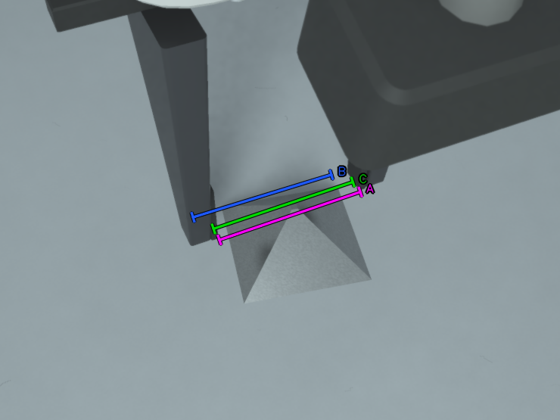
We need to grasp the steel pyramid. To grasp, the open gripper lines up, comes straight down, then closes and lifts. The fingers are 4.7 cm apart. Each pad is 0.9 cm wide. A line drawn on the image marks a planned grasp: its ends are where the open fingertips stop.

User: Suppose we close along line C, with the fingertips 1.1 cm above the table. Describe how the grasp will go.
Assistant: It slips out of the fingers as they lift.
